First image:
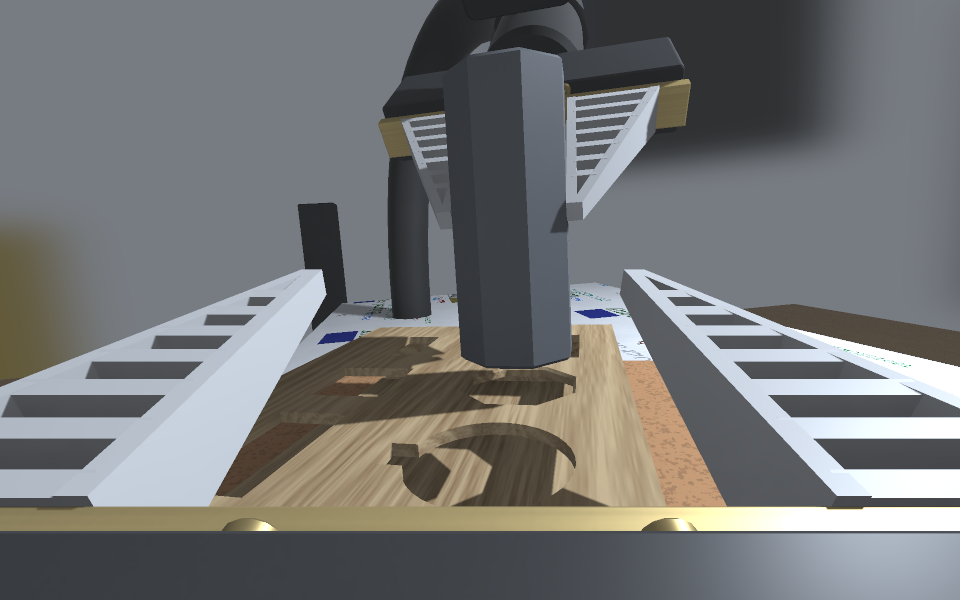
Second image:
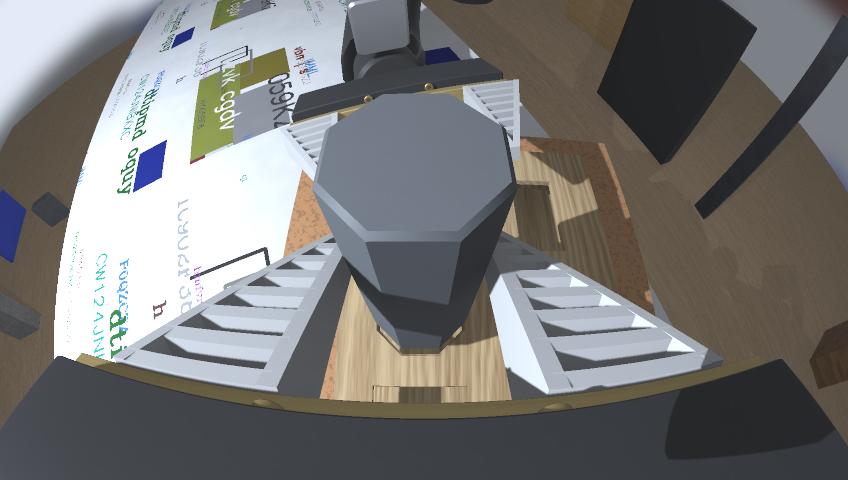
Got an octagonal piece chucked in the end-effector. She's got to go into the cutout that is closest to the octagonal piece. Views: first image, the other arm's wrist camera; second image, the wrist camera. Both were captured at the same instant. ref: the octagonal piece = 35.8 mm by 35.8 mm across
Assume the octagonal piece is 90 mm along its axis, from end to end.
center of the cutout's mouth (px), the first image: (519, 383)
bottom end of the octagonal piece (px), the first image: (517, 353)
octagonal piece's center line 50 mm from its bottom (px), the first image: (510, 204)
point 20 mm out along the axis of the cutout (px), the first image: (516, 326)
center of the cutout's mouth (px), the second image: (420, 313)
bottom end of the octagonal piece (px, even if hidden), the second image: (420, 305)
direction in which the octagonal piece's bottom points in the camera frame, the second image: [0.00, 0.45, 0.89]
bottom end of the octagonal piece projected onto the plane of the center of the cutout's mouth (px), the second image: (420, 313)
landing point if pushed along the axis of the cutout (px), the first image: (519, 383)
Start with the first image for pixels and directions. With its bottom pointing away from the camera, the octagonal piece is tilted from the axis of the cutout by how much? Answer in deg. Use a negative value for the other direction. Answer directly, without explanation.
0
